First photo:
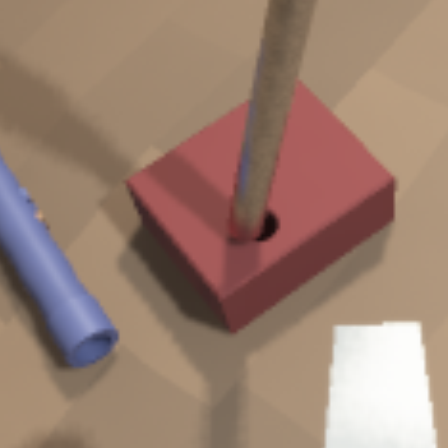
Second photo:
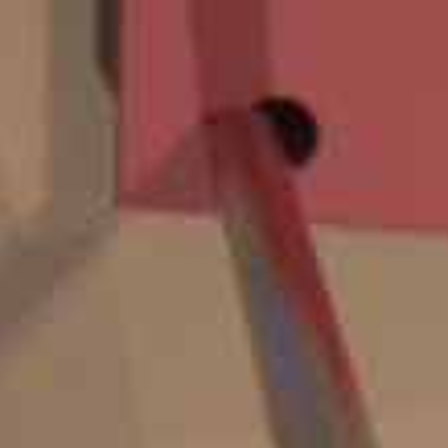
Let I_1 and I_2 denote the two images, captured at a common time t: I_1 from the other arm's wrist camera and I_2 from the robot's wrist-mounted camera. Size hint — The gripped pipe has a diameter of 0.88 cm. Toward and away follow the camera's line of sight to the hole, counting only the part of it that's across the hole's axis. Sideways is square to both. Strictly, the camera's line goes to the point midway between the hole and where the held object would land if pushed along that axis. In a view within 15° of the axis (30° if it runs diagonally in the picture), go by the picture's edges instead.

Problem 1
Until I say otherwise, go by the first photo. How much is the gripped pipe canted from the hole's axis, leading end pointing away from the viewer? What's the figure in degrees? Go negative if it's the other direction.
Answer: -1
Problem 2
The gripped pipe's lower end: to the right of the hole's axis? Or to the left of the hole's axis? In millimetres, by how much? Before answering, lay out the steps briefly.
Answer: Leading end at x=245, y=226, hole at x=259, y=224
Gap along the axis ≈ 3.7 mm
Pushed straight in, it lands at x=246, y=233
Its miss has a component of 14.1 px to the left
Scale that way ≈ 3.98 px/mm
Offset = 14.1 / 3.98 = 3.5 mm
Final answer: left, 3.5 mm
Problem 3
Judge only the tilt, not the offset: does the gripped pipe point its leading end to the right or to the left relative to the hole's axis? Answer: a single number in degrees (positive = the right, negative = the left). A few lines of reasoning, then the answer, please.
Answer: Leading end at x=245, y=226
50 mm back along its center line: x=271, y=97
If it were straight, that would be at x=216, y=108
The difference has a component of 56.2 px to the right
At about 4.88 px/mm, that's 56.2 / 4.88 = 11.5 mm
Its rear end leans asin(11.5 / 50) = 13° that way, so its leading end points to the left
Final answer: -13
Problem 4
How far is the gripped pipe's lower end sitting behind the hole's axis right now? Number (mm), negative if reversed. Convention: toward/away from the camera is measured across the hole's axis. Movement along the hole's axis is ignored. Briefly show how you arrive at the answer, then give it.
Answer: The first photo: leading end at x=245, y=226, hole at x=259, y=224
The second photo: leading end at x=242, y=142, hole at x=279, y=135
Let g be the gap along the axis, d the offset away from the first photo's camera, and s the offset to the right in the first photo
s ≈ -3.5 mm
In the first photo it looks 0.2 mm out along the axis: 0.5 g + 0.87 d + 0.01 s = 0.2
In the second photo it looks 2.3 mm out along the axis: 0.28 g - 0.95 d + 0.12 s = 2.3
Solving: g = 3.6 mm, d = -1.8 mm
Final answer: -1.8
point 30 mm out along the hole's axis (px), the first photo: x=245, y=159
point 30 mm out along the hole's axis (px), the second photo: x=250, y=211
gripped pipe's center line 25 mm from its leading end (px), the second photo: x=265, y=227
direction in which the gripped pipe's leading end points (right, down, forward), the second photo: [-0.16, -0.43, 0.89]
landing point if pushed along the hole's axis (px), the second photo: x=245, y=134
